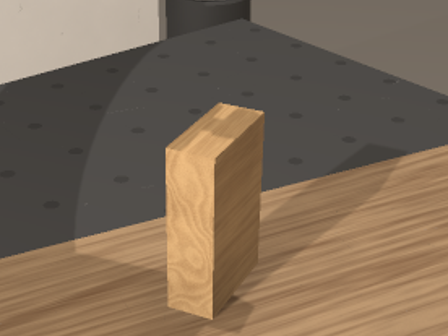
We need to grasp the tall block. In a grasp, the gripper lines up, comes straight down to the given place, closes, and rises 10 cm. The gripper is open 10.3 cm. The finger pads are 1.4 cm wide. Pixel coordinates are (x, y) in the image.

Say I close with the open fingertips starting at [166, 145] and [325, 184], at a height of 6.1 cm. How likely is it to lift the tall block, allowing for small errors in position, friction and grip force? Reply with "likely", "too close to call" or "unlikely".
likely
